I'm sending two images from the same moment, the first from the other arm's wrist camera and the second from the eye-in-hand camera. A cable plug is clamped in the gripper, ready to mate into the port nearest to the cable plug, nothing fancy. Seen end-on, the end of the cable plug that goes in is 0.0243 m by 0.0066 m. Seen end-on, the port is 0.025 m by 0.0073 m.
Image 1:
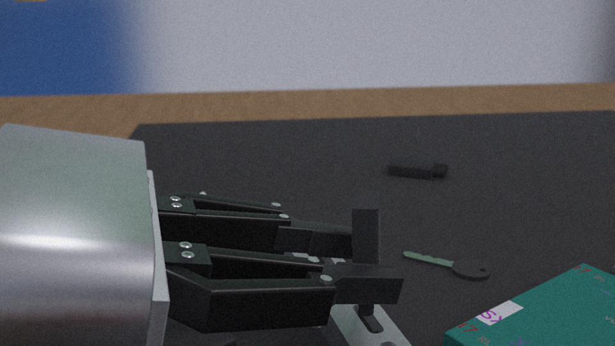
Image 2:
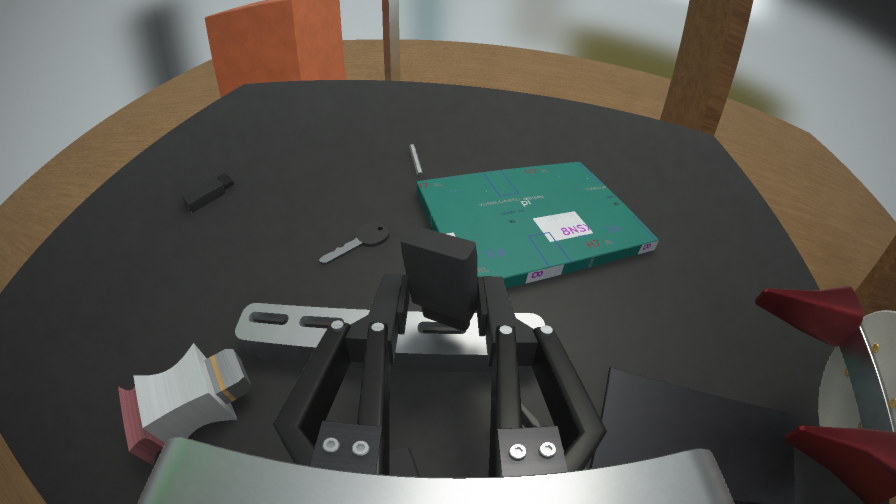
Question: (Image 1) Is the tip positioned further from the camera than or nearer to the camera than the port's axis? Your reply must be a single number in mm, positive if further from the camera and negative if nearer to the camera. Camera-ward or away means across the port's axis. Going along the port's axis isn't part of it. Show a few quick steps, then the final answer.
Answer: Image 1: tip at x=367, y=303, port at x=367, y=318
Image 2: tip at x=446, y=319, port at x=442, y=327
Let g be the gap along the axis, d the offset away from image 1's camera, and s the offset to the right in image 1
s ≈ -0.5 mm
In image 1 it looks 6.5 mm out along the axis: 0.84 g + 0.55 d = 6.5
In image 2 it looks 1.8 mm across the axis (right is positive): -0.92 d + 0.4 s = 1.8
Solving: g = 9.2 mm, d = -2.2 mm
Answer: -2.2
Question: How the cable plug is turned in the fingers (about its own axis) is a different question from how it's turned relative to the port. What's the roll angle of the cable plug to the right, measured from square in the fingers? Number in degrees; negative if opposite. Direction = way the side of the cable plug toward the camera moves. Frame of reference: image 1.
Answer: -26
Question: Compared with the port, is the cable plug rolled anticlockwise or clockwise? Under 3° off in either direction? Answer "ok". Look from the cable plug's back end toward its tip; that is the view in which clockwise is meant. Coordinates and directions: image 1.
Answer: Clockwise
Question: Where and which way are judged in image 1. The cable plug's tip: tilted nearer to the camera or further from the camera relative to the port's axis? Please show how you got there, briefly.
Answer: If it were straight, the cable plug would be seen about 58° from end-on
It's seen about 63° from end-on
Its back end leans 63 - 58 = 5° further from the camera, so its tip points nearer to the camera
Answer: Nearer
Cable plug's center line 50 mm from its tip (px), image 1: x=366, y=199
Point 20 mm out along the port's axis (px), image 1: x=368, y=280
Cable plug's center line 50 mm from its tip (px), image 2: x=437, y=242
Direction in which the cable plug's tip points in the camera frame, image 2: [0.06, 0.73, 0.68]
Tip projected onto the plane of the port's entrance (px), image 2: x=445, y=330
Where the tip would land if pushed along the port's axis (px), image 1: x=366, y=320
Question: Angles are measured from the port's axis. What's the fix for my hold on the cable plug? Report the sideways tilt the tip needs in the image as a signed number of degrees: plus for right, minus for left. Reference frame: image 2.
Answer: -5°
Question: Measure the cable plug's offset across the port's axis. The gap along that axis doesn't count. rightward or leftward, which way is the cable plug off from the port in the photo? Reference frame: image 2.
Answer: rightward
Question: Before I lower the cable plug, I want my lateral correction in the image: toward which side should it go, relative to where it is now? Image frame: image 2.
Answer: The left.
